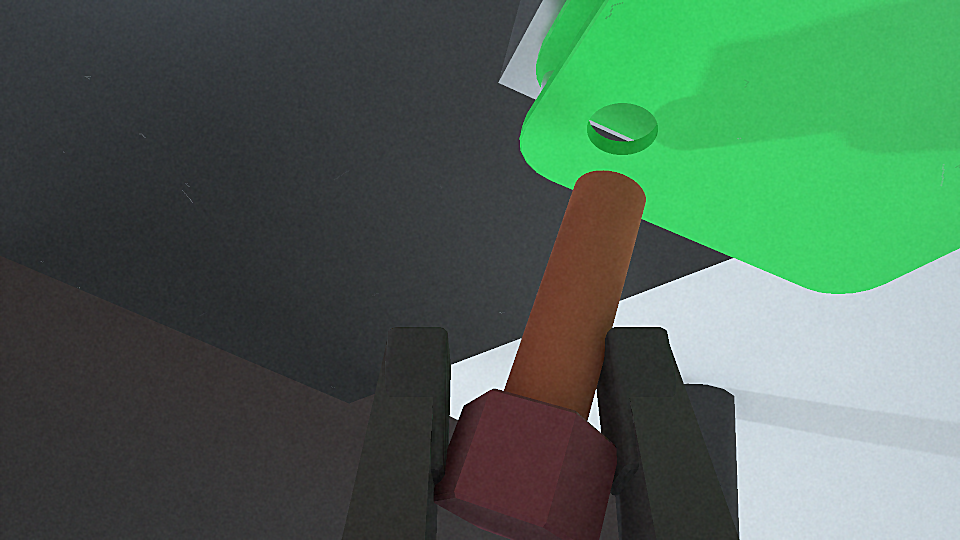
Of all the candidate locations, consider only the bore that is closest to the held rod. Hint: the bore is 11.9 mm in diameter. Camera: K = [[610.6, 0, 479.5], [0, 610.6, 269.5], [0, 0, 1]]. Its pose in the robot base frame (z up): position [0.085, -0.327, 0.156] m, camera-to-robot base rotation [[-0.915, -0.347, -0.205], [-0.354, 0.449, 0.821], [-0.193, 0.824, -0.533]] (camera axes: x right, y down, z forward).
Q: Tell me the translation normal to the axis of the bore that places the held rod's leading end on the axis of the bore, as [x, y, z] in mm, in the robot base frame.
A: [-0.3, -1.4, 0.0]

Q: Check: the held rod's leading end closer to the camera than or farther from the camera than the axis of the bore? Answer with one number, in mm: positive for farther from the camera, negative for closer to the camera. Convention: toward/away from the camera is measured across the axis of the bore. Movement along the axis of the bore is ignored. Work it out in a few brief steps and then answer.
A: Tip at [609, 195], bore at [621, 130]
Gap along the axis ≈ 13.8 mm
Pushed straight in, it lands at [615, 134]
Its miss has a component of 4.7 px farther from the camera
Scale that way ≈ 4.36 px/mm
Offset = 4.7 / 4.36 = 1.1 mm
Answer: 1.1

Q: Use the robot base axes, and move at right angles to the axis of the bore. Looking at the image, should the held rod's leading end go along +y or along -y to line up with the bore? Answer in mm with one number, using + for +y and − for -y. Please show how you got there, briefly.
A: Move right ≈ 1.0 mm, along [-0.89, -0.46, 0.00]
Move farther from the camera ≈ -1.1 mm, along [-0.46, 0.89, 0.00]
y: 1.0 × -0.46 + -1.1 × 0.89 = -1.4 mm
Answer: -1.4

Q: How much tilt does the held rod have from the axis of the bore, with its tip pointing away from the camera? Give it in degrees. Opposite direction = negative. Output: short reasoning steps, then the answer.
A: If it were straight, the held rod would be seen about 49° from end-on
It's seen about 51° from end-on
Its tail end leans 51 - 49 = 2° farther from the camera, so its tip points closer to the camera
Answer: -2

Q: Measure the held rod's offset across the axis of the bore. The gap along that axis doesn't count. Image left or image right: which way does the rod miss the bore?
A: Image left

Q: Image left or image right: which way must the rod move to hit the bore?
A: Image right

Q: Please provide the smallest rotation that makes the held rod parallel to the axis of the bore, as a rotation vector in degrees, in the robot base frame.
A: [5, -7, 0]

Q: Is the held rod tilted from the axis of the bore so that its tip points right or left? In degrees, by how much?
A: Right, 8°
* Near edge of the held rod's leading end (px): [611, 171]
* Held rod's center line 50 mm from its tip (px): [514, 507]
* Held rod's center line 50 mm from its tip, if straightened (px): [575, 520]
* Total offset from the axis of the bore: 1.5 mm
